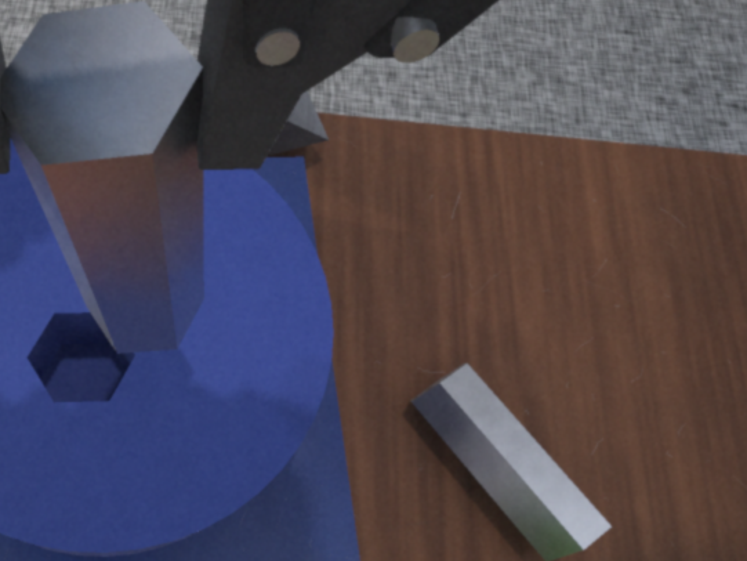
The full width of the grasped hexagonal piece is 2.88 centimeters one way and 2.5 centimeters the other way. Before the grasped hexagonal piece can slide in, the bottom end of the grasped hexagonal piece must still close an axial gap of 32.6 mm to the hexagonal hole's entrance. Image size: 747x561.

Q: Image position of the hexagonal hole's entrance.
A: (81, 356)
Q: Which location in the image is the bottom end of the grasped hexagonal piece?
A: (145, 303)
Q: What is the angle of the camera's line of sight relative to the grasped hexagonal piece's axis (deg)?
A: 24
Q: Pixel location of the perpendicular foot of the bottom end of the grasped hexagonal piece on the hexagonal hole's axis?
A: (74, 312)
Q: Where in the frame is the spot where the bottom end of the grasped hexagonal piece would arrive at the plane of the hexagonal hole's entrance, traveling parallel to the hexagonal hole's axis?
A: (140, 348)
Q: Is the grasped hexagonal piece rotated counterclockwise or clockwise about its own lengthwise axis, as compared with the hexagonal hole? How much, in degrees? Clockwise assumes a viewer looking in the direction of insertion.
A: 0 degrees
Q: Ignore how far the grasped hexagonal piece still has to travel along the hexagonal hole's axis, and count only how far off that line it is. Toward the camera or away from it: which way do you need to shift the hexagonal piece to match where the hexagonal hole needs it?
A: Toward
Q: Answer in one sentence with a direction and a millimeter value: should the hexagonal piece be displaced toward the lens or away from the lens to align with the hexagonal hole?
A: It should be displaced 2 mm toward the lens.
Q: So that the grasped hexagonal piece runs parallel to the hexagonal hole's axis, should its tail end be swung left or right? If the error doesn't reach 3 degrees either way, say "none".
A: Right
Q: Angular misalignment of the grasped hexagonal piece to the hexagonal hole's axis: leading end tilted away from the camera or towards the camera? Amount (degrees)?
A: 0 degrees
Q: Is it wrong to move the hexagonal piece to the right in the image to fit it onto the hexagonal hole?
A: Yes
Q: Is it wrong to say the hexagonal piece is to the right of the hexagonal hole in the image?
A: No
